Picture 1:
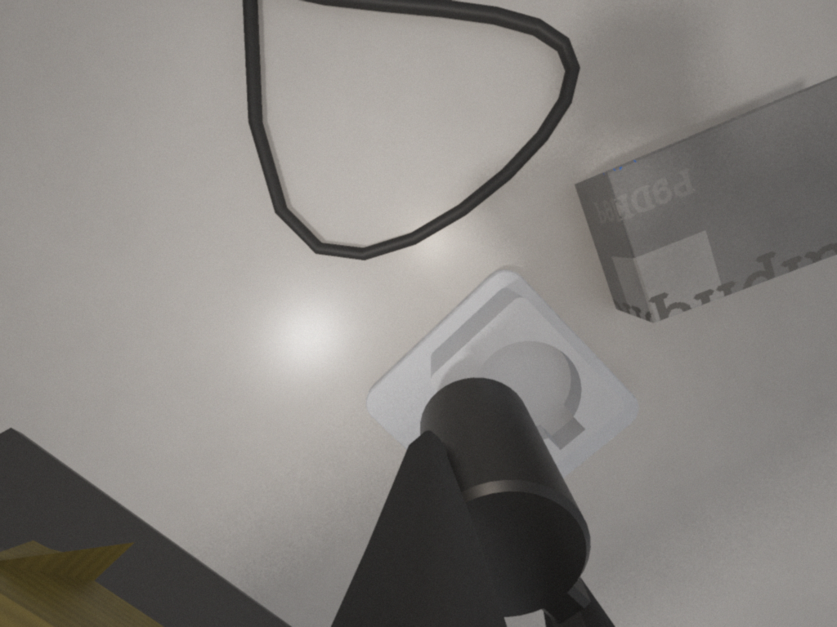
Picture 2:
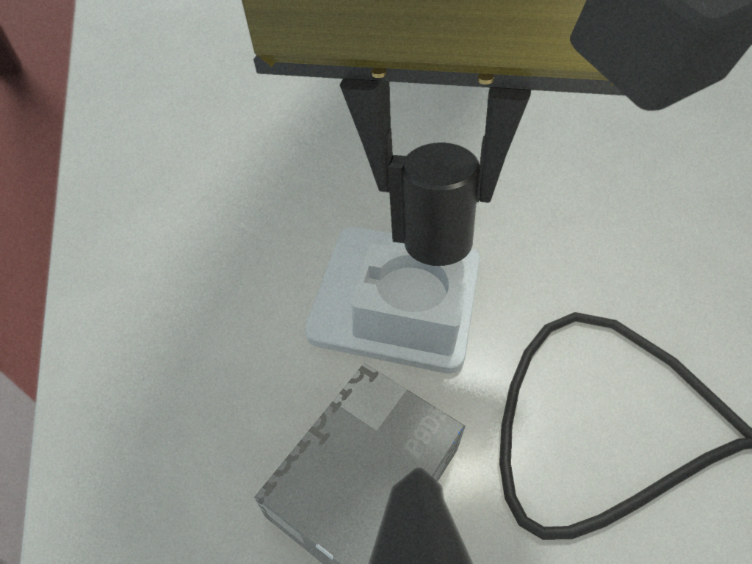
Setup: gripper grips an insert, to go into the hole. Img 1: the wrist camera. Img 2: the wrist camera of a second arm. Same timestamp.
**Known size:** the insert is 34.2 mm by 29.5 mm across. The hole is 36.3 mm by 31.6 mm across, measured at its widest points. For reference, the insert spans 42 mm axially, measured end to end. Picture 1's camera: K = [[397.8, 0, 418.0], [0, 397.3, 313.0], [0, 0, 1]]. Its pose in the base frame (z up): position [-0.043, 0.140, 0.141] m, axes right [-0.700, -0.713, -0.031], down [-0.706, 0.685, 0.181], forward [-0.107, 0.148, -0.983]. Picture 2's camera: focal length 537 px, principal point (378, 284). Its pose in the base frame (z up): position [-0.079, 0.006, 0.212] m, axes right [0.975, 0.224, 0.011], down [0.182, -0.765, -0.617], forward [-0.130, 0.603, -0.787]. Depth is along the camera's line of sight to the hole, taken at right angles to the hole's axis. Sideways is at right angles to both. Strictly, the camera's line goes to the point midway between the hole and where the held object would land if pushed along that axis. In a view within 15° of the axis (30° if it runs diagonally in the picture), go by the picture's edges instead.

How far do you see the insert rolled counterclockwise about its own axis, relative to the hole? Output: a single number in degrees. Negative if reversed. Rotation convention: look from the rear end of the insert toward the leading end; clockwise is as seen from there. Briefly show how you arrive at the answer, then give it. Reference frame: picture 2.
Across its leading end, its midline runs from (402, 238) to (475, 247)
Matched to the hole, that would run from (402, 239) to (475, 247)
So it's rolled about 1° clockwise
Answer: -1
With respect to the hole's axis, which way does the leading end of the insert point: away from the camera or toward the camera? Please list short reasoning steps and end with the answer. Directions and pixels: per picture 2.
Leading end at (438, 243)
30 mm back along its center line: (439, 188)
If it were straight, that would be at (445, 191)
The difference has a component of 2.6 px away from the camera
At about 1.72 px/mm, that's 2.6 / 1.72 = 1.5 mm
Its rear end leans asin(1.5 / 30) = 3° that way, so its leading end points toward the camera
Answer: Toward
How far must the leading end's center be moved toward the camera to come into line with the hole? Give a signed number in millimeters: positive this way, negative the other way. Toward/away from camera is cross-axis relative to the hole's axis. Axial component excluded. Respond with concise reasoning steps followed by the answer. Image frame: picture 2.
Picture 2: leading end at (438, 243), hole at (412, 282)
Picture 1: leading end at (474, 425), hole at (527, 393)
Let g be the gap along the axis, d the offset away from picture 2's camera, and s the offset to the right in picture 2
s ≈ 9.1 mm
In picture 2 it looks 17.9 mm out along the axis: 0.62 g + 0.78 d - 0.02 s = 17.9
In picture 1 it looks -16.7 mm across the axis (right is positive): -0.96 d - 0.28 s = -16.7
Solving: g = 10.6 mm, d = 14.7 mm
Answer: 14.7
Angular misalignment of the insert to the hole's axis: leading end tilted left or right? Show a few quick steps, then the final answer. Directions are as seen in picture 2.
Leading end at (438, 243)
30 mm back along its center line: (439, 188)
If it were straight, that would be at (445, 191)
The difference has a component of 6.6 px left
At about 2.57 px/mm, that's 6.6 / 2.57 = 2.6 mm
Its rear end leans asin(2.6 / 30) = 5° that way, so its leading end points right
Answer: Right
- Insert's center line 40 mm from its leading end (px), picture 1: (504, 548)
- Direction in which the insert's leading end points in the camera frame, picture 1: [0.00, -0.27, 0.96]
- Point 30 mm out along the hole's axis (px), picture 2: (417, 234)
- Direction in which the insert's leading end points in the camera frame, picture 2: [0.07, 0.66, 0.74]
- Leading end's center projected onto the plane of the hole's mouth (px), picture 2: (436, 259)
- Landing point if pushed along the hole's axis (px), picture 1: (470, 408)
